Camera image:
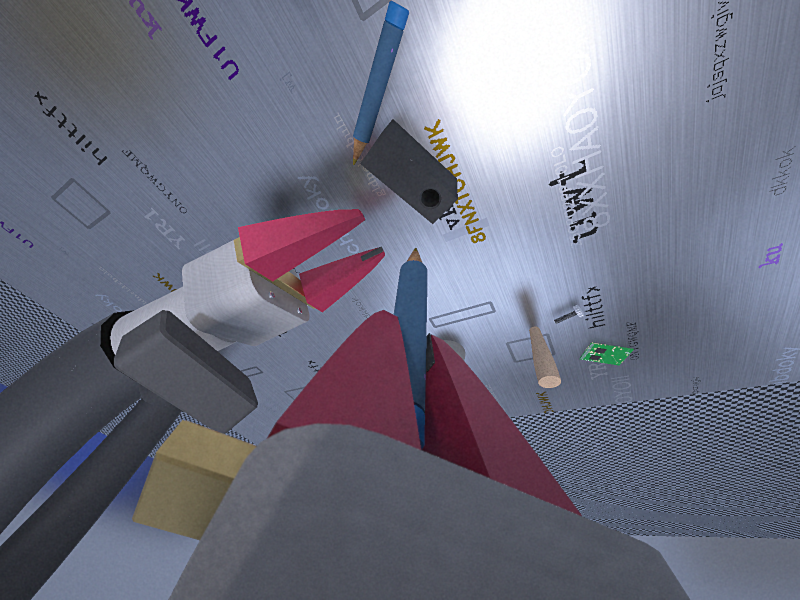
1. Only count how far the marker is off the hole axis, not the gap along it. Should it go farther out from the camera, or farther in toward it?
Farther out from the camera, 2.1 mm.
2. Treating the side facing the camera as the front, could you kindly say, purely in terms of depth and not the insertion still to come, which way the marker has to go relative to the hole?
Toward the back
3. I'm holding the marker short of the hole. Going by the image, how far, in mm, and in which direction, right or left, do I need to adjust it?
4.2 mm, right
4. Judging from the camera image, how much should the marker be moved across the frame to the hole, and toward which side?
4.2 mm toward the right
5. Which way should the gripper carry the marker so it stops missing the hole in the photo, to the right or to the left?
It should carry it to the right.
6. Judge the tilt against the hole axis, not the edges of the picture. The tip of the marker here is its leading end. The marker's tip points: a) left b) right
a
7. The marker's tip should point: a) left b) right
b
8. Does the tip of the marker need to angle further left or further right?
Further right
